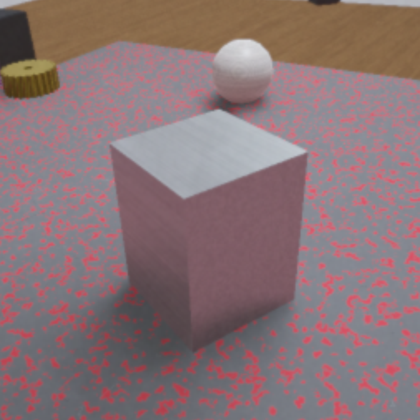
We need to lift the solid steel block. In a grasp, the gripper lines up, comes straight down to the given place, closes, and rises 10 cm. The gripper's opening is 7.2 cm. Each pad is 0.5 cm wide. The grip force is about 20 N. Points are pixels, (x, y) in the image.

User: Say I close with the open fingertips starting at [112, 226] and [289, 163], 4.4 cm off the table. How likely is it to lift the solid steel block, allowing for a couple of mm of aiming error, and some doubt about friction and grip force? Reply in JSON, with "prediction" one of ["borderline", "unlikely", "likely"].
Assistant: {"prediction": "likely"}
